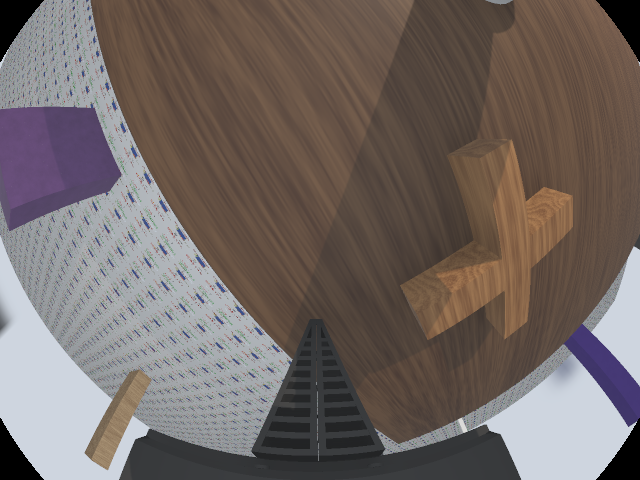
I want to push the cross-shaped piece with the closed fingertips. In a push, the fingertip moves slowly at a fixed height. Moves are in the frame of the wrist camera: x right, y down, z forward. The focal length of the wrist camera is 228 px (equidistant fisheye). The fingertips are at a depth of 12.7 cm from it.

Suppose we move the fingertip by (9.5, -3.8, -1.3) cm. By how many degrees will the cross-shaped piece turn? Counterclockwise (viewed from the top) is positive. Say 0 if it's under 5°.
0
